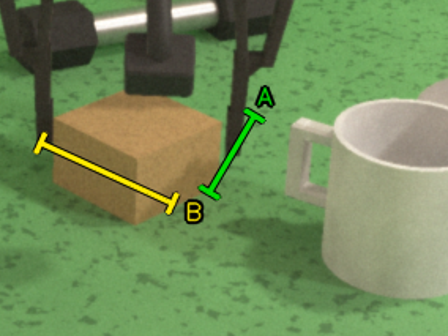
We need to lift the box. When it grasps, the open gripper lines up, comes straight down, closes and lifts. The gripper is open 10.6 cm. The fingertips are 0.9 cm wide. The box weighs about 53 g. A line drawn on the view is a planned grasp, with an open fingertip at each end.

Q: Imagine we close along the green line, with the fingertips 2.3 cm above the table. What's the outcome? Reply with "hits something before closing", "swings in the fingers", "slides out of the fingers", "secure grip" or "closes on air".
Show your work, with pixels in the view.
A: Open fingertips: (209, 192) and (254, 115)
Way in: clear.
Between the pads: nothing. They close 0.3 cm to the side of it.
Answer: closes on air
